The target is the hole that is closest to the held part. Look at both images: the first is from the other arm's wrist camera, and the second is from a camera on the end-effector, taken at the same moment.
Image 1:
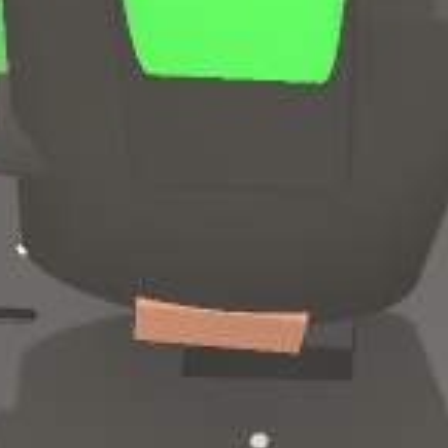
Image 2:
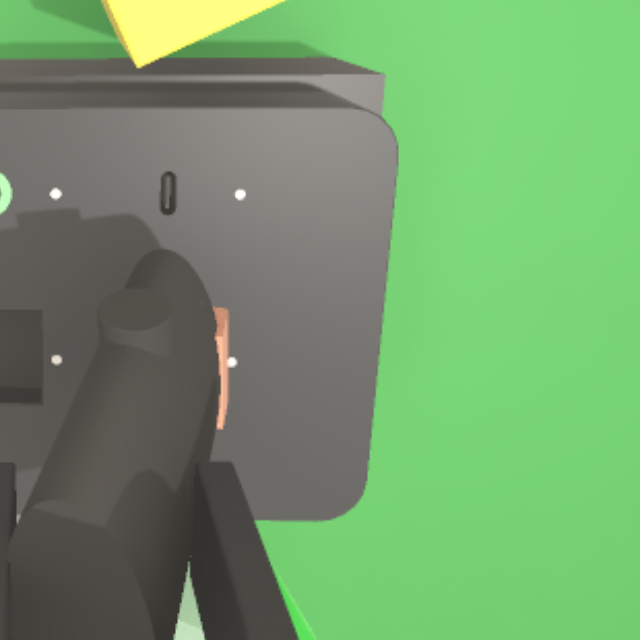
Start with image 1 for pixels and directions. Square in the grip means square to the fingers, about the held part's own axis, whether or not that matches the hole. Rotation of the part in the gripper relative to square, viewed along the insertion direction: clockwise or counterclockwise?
Counterclockwise
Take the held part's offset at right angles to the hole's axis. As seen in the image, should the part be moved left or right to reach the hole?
Right
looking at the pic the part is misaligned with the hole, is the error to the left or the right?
to the left
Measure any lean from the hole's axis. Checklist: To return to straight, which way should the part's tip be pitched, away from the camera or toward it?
The tip should be pitched 19° toward the camera.
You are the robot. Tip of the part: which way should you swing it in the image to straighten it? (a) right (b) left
a
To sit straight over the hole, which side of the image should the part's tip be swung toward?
Right
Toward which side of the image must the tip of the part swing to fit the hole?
Right
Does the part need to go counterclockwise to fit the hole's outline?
No
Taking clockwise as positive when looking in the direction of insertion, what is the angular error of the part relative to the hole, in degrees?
-3°
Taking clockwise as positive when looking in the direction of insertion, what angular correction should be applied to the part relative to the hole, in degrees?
3°
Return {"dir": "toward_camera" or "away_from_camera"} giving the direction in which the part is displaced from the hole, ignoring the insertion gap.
{"dir": "away_from_camera"}
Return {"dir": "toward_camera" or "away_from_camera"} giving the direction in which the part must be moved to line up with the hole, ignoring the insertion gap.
{"dir": "toward_camera"}
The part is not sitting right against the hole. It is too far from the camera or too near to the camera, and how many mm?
Too far from the camera, by 2 mm.
